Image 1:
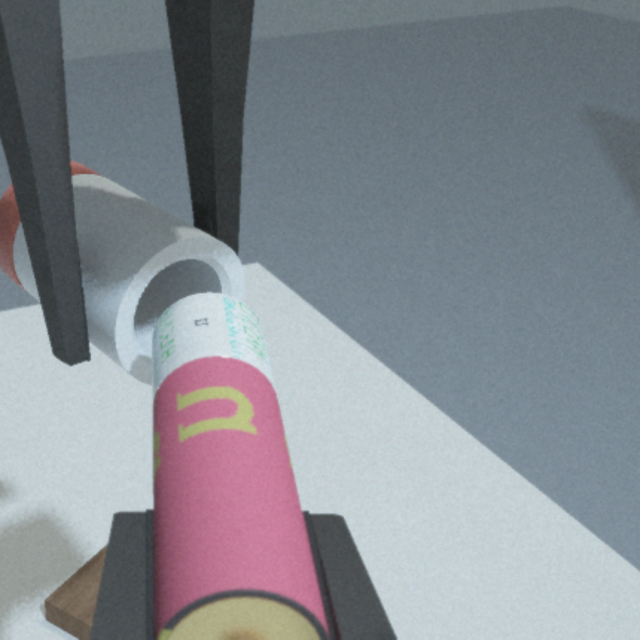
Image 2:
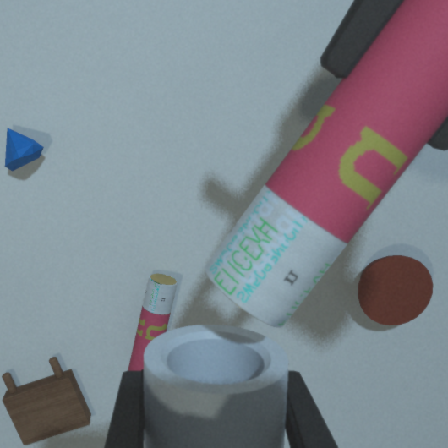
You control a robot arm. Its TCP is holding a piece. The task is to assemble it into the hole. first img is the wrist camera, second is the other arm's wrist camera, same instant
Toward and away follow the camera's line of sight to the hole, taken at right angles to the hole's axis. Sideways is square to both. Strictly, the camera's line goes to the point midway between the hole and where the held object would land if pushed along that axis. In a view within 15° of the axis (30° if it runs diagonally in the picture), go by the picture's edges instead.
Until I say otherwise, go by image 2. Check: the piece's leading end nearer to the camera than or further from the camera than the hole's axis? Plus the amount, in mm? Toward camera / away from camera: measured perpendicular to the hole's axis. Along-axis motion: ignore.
1.4 mm nearer
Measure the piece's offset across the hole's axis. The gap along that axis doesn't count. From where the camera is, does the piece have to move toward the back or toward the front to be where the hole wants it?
back
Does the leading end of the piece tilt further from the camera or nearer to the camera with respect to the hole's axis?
Nearer
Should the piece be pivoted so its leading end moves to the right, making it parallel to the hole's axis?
Yes
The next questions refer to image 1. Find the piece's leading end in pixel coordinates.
(207, 341)
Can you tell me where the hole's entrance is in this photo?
(183, 312)
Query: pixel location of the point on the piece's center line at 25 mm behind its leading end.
(217, 432)
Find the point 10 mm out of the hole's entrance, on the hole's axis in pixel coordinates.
(218, 336)
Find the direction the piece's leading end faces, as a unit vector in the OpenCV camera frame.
[0.01, -0.38, 0.92]
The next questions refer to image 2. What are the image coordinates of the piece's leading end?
(242, 296)
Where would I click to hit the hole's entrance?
(215, 355)
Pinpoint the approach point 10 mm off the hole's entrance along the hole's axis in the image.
(216, 307)
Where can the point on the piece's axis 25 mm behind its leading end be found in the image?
(323, 189)
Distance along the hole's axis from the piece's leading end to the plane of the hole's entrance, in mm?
13.2 mm
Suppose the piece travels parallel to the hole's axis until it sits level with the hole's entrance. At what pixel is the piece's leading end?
(240, 360)
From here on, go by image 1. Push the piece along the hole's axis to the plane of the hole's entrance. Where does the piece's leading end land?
(161, 309)
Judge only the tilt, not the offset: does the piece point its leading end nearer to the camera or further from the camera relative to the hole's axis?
Further
